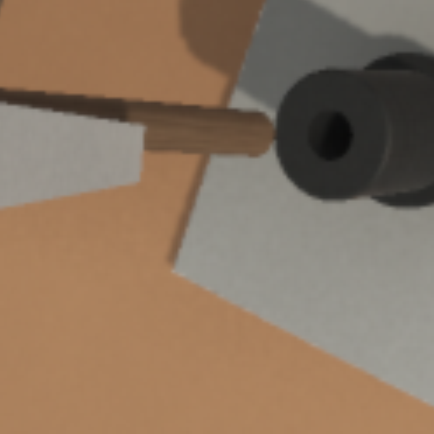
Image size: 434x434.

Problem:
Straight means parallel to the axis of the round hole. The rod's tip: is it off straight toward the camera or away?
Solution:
Toward, by 6.8°.

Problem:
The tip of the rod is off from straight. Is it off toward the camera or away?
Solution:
toward

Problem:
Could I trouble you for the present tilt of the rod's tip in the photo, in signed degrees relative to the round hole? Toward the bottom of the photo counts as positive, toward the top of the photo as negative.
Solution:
+4.3°

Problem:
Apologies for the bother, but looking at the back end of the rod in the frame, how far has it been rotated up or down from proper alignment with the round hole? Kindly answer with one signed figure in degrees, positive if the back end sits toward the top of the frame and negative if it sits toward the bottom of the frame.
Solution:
+4.3°
